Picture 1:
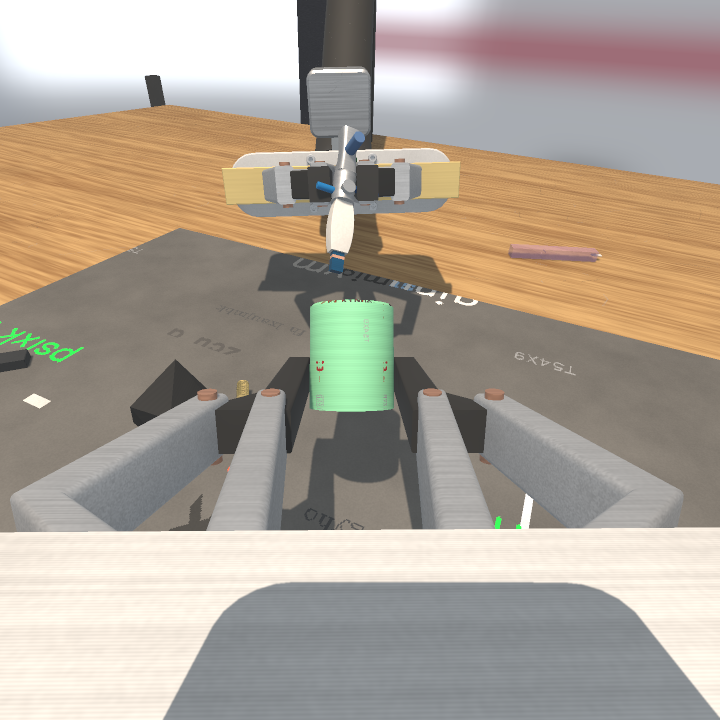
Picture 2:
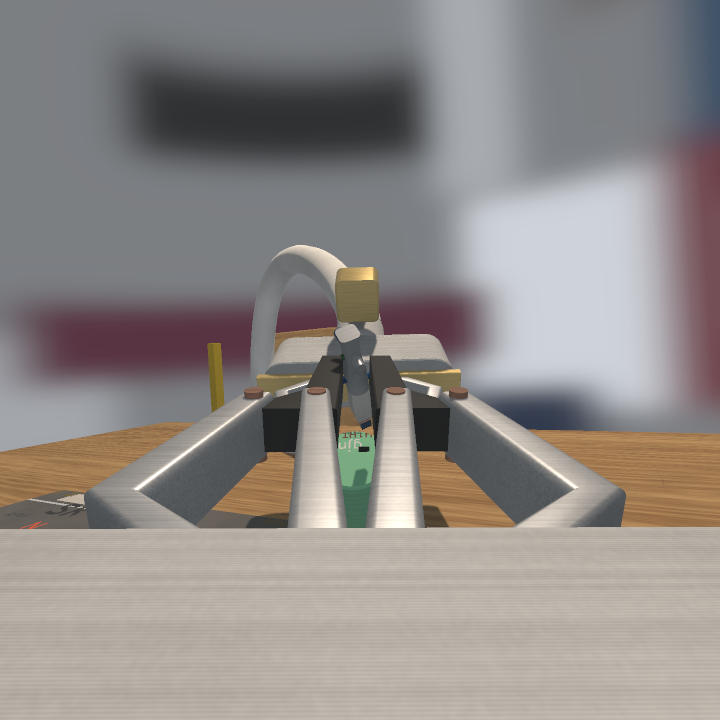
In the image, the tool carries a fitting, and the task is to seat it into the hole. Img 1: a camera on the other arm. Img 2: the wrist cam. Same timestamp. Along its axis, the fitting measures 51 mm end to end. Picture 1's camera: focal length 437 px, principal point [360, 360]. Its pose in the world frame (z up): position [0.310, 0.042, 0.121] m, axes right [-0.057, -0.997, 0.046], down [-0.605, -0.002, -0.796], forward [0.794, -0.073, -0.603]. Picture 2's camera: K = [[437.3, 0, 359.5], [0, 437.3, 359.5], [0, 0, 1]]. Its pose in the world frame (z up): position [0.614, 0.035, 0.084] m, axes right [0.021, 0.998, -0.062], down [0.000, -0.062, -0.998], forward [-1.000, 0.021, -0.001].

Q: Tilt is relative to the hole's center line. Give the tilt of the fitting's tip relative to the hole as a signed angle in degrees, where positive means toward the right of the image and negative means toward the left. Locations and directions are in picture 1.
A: -5°
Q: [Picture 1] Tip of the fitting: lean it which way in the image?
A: Right
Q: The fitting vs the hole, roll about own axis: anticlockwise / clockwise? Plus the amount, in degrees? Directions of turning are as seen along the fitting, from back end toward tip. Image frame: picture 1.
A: Can't tell exactly from this view: somewhere between 11° anticlockwise and 41° anticlockwise. A closer look or another angle would help.
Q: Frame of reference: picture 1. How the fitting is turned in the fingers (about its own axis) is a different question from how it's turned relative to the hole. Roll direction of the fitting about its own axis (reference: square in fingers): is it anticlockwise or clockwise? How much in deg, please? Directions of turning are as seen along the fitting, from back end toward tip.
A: Hard to tell from this view: probably between 12° anticlockwise and 41° anticlockwise. A closer look or another angle would help.
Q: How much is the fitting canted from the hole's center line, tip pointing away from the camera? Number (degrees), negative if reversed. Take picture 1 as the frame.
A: -9
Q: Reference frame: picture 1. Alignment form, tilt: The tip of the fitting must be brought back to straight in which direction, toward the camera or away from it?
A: The tip must be brought back 9° away from the camera.
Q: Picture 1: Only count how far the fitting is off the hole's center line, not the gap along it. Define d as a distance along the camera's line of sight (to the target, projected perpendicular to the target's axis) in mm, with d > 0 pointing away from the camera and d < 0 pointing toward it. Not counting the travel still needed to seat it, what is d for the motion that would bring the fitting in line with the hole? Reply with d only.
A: 3
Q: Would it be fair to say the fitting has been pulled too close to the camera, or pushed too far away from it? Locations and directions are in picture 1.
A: pulled
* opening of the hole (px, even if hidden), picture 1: [339, 304]
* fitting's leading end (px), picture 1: [335, 271]
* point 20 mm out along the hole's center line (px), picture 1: [339, 245]
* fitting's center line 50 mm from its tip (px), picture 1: [348, 136]
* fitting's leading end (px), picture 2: [365, 425]
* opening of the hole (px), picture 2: [364, 449]
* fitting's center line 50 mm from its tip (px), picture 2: [348, 335]
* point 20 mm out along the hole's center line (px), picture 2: [362, 414]
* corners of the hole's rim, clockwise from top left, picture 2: [358, 446], [369, 446], [369, 451], [358, 451]
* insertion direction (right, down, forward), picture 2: [0.04, 0.78, 0.63]
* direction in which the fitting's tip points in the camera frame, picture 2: [0.12, 0.67, 0.74]
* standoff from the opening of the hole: 10 mm
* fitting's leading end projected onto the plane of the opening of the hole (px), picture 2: [366, 442]
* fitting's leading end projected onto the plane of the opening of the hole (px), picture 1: [335, 302]
